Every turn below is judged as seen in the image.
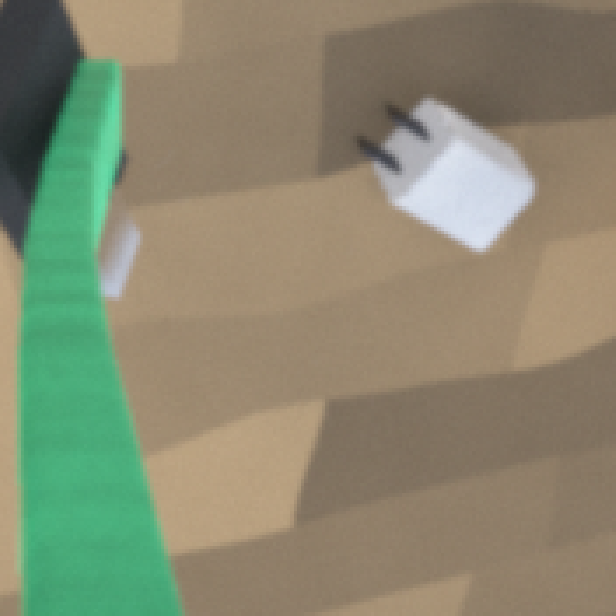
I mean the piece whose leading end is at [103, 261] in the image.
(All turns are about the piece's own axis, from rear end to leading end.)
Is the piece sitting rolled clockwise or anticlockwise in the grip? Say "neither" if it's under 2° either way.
Clockwise
